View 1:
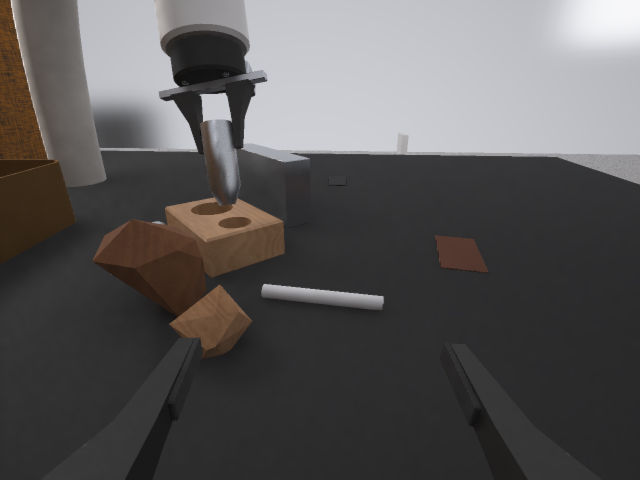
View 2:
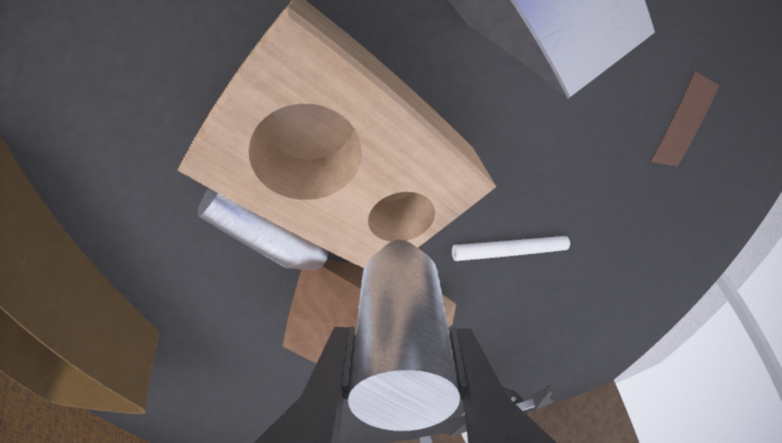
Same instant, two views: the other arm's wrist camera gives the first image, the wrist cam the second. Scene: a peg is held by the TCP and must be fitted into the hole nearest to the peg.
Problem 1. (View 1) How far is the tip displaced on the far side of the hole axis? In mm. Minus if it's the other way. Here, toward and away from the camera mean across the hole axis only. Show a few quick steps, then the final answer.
View 1: tip at (227, 205), hole at (234, 222)
View 2: tip at (399, 254), hole at (401, 218)
Let g be the gap along the axis, d the offset away from view 1's camera, and s the offset to the right in view 1
s ≈ -4.5 mm
In view 1 it looks 14.6 mm out along the axis: 0.94 g + 0.35 d = 14.6
In view 2 it looks 12.9 mm out along the axis: 0.7 g - 0.7 d - 0.11 s = 12.9
Solving: g = 16.1 mm, d = -1.6 mm
=> -1.6
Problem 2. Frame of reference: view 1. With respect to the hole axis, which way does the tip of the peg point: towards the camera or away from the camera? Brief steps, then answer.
If it were straight, the peg would be seen about 73° from end-on
It's seen about 92° from end-on
Its back end leans 92 - 73 = 19° away from the camera, so its tip points towards the camera
=> towards
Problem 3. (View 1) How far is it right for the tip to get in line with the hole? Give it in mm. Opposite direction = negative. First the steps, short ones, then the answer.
Tip at (227, 205), hole at (234, 222)
Gap along the axis ≈ 16.1 mm
Pushed straight in, it lands at (229, 223)
Its miss has a component of 5.5 px left
Scale that way ≈ 1.22 px/mm
Offset = 5.5 / 1.22 = 4.5 mm
=> 4.5
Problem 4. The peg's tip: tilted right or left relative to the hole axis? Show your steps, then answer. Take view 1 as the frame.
Tip at (227, 205)
50 mm back along its center line: (219, 143)
If it were straight, that would be at (220, 142)
The difference has a component of 2.1 px left
At about 1.32 px/mm, that's 2.1 / 1.32 = 1.6 mm
Its back end leans asin(1.6 / 50) = 2° that way, so its tip points right
=> right
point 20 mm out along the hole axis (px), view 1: (232, 199)
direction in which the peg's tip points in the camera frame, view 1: [0.12, 0.99, 0.08]
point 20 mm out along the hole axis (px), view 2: (411, 256)
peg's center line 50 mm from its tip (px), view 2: (402, 356)
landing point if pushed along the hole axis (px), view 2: (392, 224)
